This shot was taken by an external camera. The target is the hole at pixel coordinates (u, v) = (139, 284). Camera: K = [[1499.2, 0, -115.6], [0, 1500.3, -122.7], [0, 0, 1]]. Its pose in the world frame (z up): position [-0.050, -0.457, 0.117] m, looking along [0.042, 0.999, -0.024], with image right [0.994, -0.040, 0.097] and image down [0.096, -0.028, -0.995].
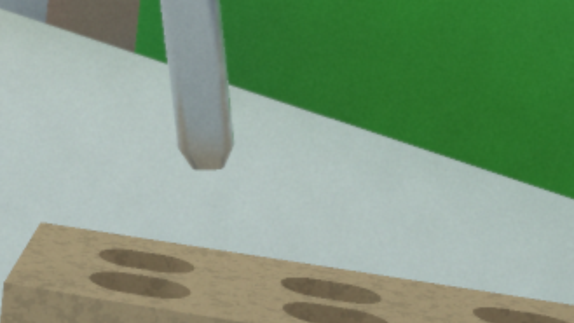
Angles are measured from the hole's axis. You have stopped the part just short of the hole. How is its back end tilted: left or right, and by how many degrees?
Left, 11°
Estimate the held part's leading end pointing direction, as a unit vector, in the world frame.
[0.26, 0.25, -0.93]
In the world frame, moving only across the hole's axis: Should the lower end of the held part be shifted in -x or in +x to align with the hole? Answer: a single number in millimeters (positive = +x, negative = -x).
-10
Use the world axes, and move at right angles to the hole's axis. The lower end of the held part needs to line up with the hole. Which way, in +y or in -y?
-y
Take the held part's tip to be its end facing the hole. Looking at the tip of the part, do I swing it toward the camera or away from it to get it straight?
Toward
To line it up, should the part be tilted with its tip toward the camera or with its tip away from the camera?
Tilt it 18° with its tip toward the camera.
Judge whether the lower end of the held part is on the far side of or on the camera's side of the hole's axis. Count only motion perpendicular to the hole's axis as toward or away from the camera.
far side
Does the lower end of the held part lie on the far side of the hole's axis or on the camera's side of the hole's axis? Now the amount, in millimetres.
6 mm to the far side
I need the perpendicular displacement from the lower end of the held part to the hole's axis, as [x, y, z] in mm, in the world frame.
[-10.4, -3.5, 0.0]
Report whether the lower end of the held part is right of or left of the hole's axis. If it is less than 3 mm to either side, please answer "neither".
right
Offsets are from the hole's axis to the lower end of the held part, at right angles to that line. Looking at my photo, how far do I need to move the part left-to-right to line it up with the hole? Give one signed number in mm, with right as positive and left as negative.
-9 mm
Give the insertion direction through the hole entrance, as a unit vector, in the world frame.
[0.00, 0.00, -1.00]
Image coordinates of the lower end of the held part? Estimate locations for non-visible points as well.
(208, 165)
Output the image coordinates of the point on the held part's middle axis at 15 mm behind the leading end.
(199, 85)
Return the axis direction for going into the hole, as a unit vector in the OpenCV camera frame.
[-0.10, 0.99, 0.02]
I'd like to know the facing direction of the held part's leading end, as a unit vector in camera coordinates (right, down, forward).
[0.16, 0.95, 0.28]
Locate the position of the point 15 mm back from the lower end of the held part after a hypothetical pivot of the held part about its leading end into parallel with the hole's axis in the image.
(217, 78)
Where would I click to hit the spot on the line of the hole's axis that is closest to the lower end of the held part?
(152, 165)
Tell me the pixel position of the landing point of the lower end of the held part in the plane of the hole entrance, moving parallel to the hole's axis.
(195, 283)
